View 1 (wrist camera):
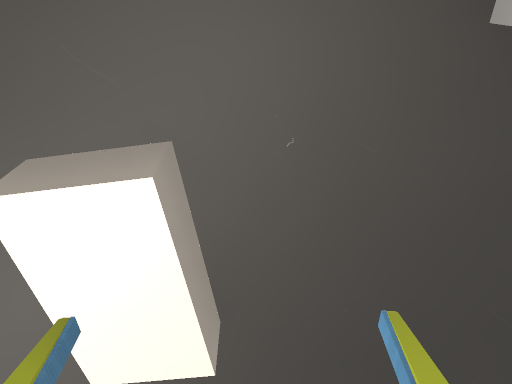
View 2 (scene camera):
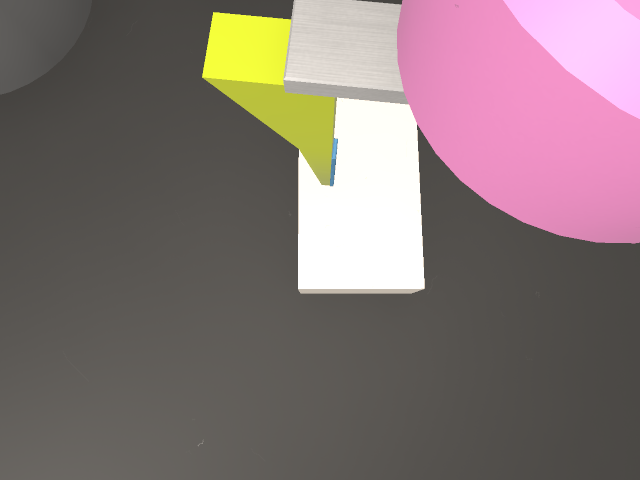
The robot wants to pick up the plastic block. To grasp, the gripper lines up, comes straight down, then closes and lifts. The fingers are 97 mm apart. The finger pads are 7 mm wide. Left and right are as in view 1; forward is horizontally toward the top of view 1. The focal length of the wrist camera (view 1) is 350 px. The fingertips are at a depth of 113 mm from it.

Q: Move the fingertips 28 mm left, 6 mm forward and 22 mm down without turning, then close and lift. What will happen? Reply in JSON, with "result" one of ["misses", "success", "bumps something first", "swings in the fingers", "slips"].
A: {"result": "success"}

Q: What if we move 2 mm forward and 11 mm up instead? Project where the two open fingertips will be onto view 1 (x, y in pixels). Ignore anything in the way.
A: [60, 348] and [392, 341]
